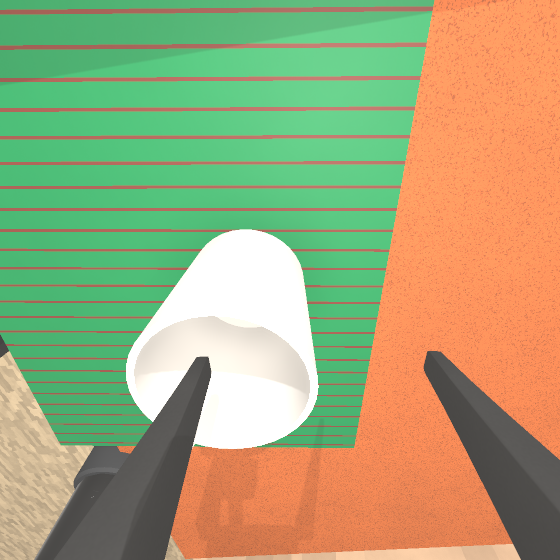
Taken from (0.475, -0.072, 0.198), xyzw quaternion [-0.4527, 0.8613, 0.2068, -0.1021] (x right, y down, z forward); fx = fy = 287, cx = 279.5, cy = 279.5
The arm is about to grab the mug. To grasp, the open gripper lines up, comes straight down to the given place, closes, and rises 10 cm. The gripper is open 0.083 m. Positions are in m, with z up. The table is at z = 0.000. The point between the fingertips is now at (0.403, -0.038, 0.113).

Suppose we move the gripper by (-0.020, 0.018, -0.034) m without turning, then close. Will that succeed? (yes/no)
yes

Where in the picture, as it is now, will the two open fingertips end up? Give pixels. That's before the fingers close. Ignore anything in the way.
(223, 357) and (378, 353)

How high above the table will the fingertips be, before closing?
0.078 m

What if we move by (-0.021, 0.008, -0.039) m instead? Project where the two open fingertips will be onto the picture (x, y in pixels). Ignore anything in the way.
(240, 344) and (393, 340)

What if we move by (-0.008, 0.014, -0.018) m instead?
(206, 360) and (384, 356)

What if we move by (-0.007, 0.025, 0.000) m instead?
(175, 400) and (373, 396)

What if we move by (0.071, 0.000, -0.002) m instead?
(60, 215) and (331, 205)
